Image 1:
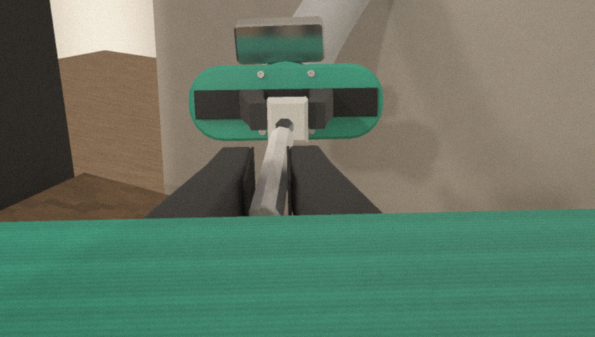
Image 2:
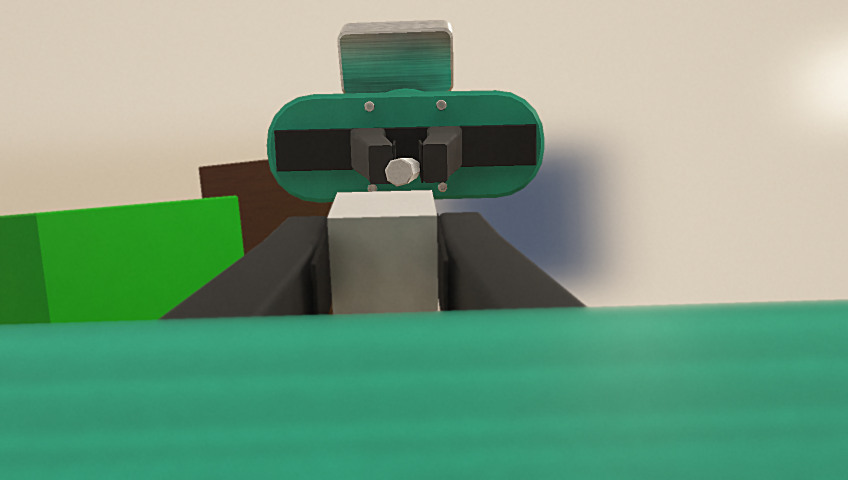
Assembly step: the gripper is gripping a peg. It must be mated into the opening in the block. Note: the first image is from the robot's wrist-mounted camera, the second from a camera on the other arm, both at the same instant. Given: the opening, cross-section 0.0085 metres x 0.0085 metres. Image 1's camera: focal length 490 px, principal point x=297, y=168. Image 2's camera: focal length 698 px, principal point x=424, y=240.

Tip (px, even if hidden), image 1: x=282, y=137
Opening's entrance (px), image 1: x=284, y=127
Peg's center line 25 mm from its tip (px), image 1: x=276, y=163
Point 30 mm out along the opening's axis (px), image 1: x=284, y=136
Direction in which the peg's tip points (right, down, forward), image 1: [0.03, -0.37, 0.93]
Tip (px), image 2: x=398, y=172
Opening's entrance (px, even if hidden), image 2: x=394, y=249
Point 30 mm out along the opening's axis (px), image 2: x=395, y=214
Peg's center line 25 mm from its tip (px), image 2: x=404, y=170
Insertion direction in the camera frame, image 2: [0.03, 0.29, -0.96]
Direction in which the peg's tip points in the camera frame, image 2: [-0.03, 0.12, -0.99]
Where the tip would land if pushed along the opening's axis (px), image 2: x=398, y=230
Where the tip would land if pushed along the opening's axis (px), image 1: x=282, y=118
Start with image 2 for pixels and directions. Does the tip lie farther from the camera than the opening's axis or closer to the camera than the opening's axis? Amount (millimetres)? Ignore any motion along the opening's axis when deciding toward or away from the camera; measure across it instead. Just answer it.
4.2 mm closer
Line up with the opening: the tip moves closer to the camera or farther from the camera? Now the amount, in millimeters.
4.2 mm farther
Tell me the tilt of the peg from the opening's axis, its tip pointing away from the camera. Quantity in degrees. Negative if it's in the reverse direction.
-10
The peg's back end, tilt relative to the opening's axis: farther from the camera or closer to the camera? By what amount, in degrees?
10° farther
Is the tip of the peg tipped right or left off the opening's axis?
Left
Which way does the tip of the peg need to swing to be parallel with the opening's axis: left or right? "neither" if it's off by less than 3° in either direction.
Right
